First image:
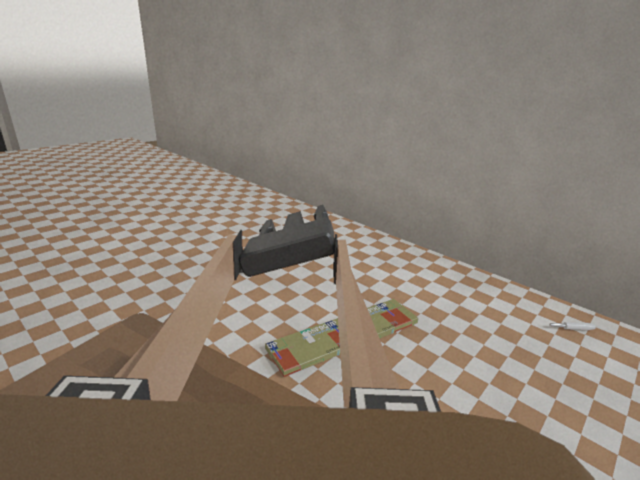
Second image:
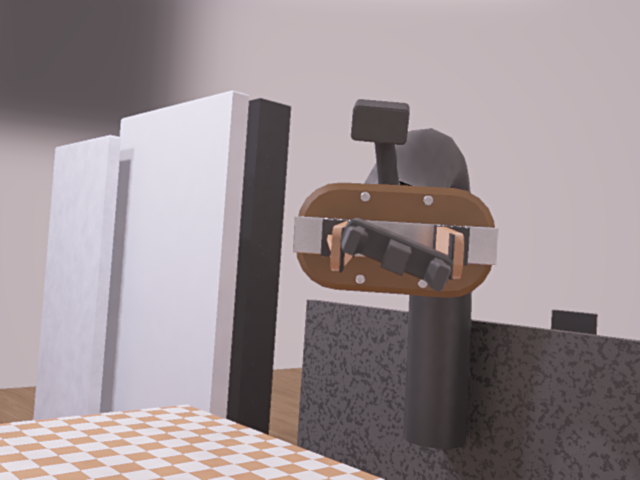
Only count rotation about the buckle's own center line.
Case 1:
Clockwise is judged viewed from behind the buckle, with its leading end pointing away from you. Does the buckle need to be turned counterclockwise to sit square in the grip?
No
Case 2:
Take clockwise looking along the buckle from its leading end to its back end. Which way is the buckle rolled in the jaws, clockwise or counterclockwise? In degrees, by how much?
Clockwise, 19°
